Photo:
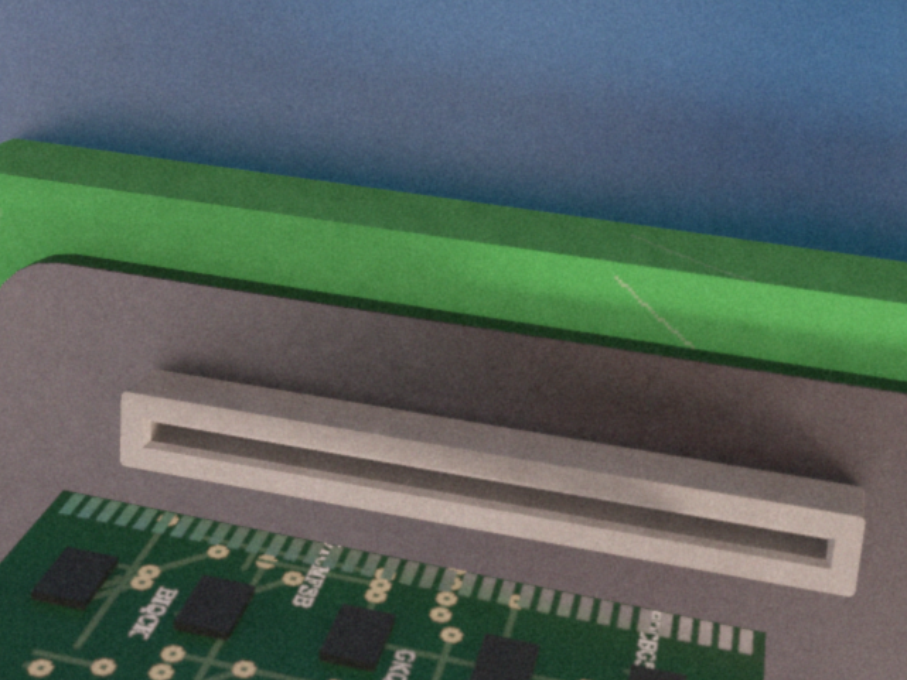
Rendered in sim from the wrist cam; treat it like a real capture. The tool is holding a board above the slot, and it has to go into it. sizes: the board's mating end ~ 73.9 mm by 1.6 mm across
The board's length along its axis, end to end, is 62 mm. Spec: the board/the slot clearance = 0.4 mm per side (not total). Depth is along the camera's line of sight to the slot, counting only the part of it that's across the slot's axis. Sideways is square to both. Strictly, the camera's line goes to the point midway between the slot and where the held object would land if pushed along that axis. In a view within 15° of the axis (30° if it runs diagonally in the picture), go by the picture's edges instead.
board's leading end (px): [404, 564]
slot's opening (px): [473, 490]
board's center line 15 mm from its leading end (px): [362, 660]
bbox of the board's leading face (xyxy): [78, 491, 750, 640]
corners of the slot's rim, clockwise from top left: [155, 424], [820, 540], [817, 561], [154, 444]
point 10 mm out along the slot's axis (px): [448, 534]
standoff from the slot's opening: 8.5 mm
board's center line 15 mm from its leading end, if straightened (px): [356, 643]
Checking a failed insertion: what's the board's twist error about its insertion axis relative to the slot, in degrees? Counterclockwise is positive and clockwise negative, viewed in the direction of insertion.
-3°
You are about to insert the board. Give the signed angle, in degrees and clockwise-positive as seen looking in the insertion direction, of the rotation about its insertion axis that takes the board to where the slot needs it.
-3°
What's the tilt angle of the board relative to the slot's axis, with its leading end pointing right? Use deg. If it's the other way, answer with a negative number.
-5
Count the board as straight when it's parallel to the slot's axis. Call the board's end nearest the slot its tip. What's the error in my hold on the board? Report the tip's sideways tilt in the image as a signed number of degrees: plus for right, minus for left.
-5°
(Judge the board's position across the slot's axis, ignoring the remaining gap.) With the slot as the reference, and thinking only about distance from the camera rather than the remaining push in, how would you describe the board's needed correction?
Closer to the camera
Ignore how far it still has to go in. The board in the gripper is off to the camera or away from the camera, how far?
Away from the camera, 6.5 mm.
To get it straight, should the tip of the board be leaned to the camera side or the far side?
Lean it 5° to the far side.
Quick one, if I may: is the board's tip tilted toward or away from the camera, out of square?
Toward
